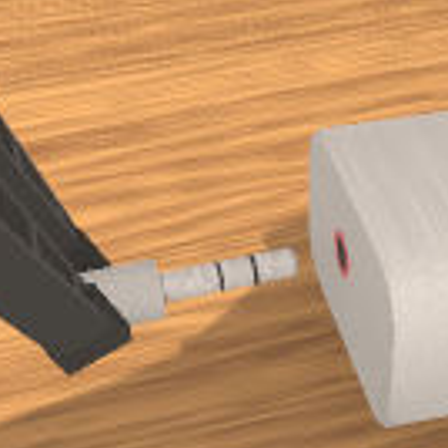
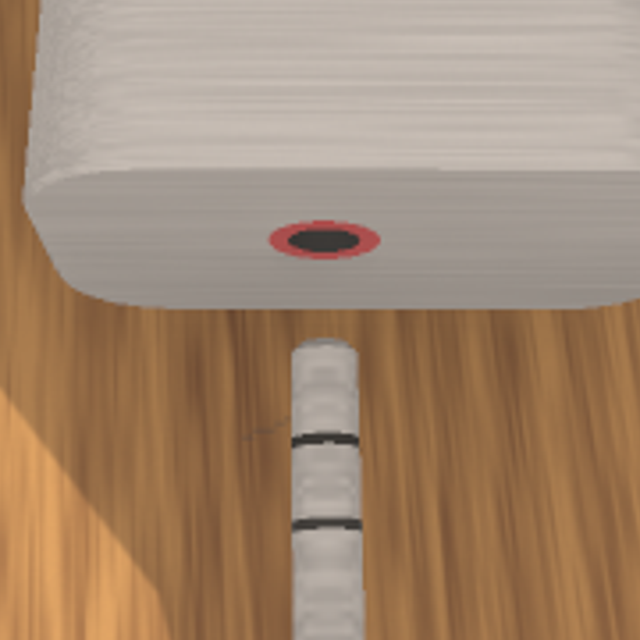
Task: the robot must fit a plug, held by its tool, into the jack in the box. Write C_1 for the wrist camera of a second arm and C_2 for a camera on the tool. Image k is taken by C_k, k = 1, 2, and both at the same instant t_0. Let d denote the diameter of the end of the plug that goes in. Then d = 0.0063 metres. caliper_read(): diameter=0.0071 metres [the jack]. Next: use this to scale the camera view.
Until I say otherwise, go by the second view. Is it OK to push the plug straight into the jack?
Yes. It's lined up and straight, so guide it straight in.
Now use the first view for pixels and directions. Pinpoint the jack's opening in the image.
(341, 253)
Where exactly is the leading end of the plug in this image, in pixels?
(295, 261)
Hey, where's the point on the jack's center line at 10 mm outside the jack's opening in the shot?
(297, 260)
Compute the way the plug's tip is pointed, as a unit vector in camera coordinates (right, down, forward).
[0.95, -0.20, 0.23]
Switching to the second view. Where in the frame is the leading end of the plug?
(323, 343)
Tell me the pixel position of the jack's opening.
(324, 240)
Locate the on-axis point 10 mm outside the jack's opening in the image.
(323, 339)
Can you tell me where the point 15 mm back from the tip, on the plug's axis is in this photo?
(326, 505)
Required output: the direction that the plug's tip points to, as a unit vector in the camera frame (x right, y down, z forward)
[-0.02, -0.91, 0.41]
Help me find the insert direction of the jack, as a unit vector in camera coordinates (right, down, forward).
[0.00, -0.90, 0.44]
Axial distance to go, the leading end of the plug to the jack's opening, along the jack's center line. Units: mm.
10.4 mm
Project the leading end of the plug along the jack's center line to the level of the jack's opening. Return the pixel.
(324, 240)
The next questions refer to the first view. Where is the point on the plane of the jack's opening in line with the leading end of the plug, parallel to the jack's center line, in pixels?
(341, 253)
